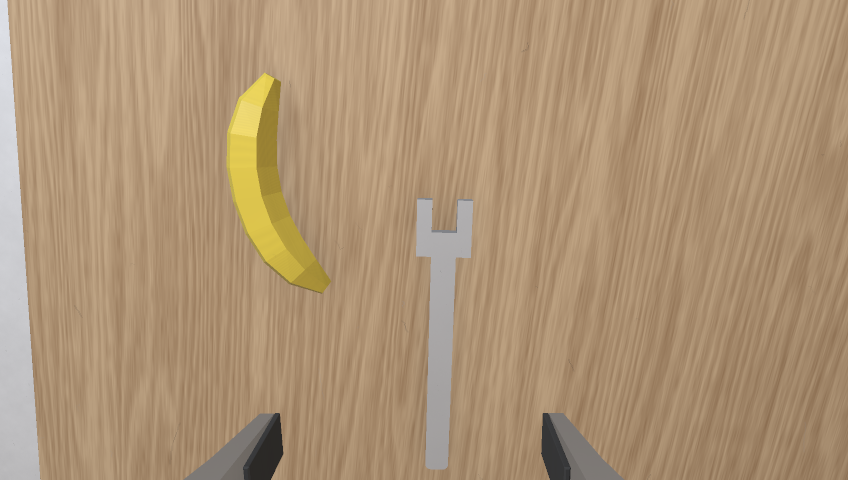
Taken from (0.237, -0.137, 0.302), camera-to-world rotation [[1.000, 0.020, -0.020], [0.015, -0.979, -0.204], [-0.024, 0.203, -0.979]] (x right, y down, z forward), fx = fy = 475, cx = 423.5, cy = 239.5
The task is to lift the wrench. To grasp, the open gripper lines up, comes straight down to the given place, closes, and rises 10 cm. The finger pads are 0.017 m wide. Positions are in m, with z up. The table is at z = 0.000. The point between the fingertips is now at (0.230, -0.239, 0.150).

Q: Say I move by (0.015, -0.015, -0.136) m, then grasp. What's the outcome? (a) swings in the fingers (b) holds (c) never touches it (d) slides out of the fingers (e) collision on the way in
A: c

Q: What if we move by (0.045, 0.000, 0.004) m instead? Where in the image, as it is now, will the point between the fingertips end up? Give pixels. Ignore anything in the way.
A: (540, 443)

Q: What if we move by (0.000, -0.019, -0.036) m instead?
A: (413, 423)

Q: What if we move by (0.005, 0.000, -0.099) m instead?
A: (427, 327)
